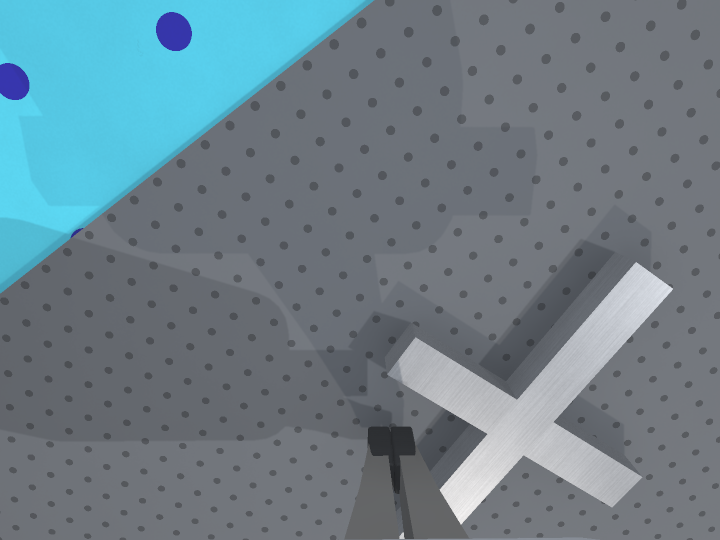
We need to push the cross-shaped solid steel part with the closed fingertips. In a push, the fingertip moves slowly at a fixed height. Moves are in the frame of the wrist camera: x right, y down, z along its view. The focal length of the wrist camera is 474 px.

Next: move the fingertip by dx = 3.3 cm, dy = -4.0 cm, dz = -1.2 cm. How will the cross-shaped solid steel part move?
It slides, and turns clockwise by about 30° (seen from above).
